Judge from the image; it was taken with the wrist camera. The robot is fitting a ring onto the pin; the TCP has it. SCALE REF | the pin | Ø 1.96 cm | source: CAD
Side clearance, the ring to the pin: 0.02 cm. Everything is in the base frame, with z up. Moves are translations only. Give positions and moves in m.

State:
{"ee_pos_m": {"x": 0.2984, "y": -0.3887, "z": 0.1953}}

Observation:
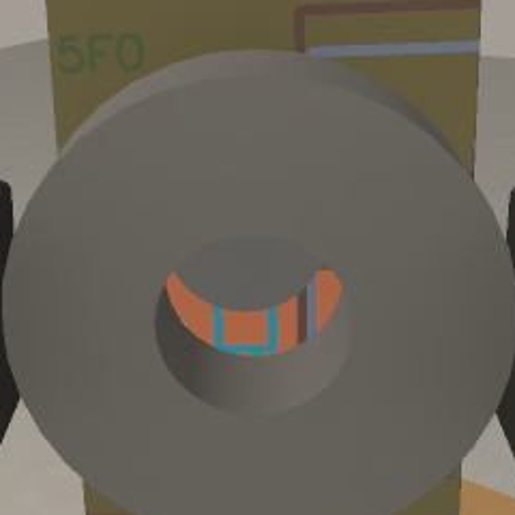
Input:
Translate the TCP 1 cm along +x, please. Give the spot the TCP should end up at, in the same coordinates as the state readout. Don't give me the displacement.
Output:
{"x": 0.3084, "y": -0.3887, "z": 0.1953}
